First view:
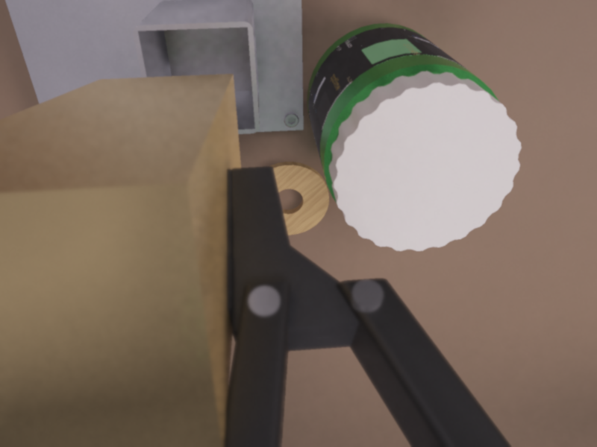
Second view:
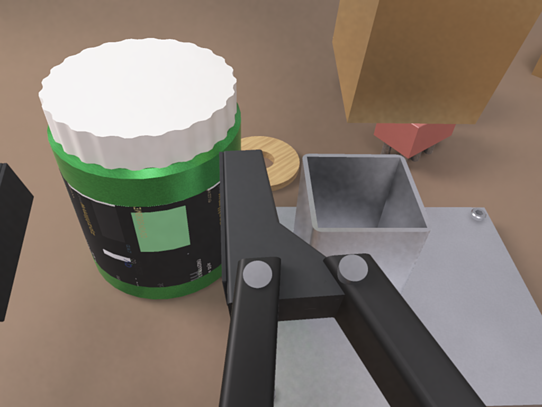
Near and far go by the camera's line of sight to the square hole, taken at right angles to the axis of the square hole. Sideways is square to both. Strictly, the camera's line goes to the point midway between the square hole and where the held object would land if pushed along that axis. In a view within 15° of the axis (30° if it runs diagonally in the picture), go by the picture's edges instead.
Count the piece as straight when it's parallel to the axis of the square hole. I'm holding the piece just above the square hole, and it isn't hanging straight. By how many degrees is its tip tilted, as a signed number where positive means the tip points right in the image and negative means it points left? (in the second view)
-3°
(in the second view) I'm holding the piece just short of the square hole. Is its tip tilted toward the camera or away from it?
Away from the camera.
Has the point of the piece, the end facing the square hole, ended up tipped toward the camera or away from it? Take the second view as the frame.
Away from it
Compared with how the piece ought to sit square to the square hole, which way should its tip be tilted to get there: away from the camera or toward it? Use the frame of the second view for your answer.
Toward it
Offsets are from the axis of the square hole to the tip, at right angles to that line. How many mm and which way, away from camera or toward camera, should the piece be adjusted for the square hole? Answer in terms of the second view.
5 mm toward the camera.
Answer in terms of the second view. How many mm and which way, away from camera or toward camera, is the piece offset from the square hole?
5 mm away from the camera.
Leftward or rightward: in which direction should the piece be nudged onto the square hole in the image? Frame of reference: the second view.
Leftward
